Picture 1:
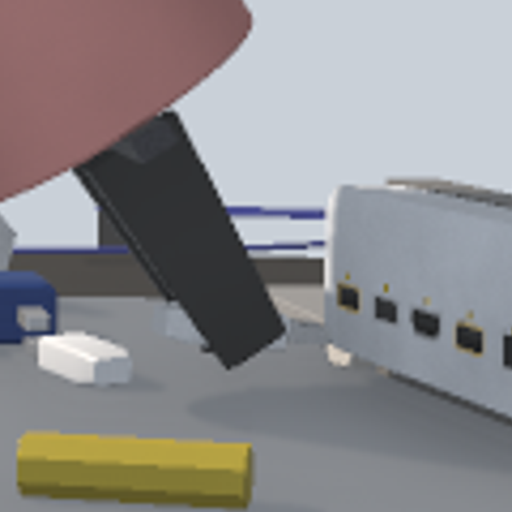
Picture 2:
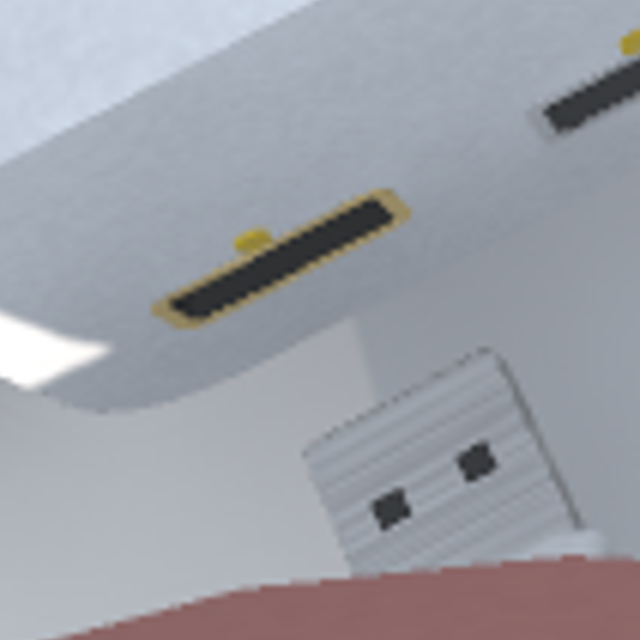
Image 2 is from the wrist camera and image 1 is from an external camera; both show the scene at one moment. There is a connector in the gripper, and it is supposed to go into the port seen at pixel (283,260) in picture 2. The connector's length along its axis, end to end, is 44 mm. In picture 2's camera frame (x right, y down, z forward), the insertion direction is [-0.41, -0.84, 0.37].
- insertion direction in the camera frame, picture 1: [0.95, -0.03, 0.30]
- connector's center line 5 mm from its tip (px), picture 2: (440, 484)
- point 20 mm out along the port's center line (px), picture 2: (426, 603)
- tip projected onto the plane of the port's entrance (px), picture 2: (353, 283)
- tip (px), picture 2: (405, 406)
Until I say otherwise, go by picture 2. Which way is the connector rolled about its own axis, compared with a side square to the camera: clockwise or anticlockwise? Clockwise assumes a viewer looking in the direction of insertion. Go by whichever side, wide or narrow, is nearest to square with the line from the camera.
anticlockwise
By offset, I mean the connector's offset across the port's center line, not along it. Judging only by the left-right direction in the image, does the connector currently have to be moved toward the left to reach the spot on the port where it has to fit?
Yes
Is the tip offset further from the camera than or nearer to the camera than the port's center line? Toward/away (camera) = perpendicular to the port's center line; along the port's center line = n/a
further
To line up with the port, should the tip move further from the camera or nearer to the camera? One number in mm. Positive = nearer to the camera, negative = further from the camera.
8.1
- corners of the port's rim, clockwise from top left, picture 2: (163, 303), (372, 195), (398, 219), (197, 323)
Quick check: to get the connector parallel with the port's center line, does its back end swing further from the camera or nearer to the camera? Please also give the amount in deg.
further, 6 degrees
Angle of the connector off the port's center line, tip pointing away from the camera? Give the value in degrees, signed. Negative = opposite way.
6
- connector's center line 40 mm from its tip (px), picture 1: (174, 321)
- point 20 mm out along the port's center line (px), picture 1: (274, 299)
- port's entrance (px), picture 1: (348, 297)
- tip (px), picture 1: (320, 333)
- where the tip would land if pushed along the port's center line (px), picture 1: (349, 332)
